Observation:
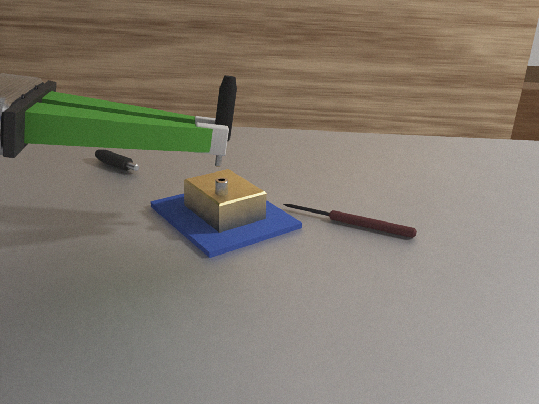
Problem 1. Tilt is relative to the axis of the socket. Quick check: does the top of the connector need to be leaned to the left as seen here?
Yes.
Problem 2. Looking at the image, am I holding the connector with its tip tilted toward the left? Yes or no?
Yes
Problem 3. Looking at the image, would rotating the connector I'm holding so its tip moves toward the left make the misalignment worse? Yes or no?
Yes
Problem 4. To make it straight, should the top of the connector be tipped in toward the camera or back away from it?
It should be tipped 7.1 degrees in toward the camera.
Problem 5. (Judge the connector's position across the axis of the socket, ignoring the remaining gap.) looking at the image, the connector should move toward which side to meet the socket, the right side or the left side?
the right side
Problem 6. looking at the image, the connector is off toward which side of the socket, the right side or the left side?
the left side
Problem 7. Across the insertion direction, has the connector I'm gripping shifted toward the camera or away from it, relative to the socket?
It has shifted away from the camera.
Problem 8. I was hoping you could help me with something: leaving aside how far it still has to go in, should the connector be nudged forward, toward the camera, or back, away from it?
forward
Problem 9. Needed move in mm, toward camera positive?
6.1 mm
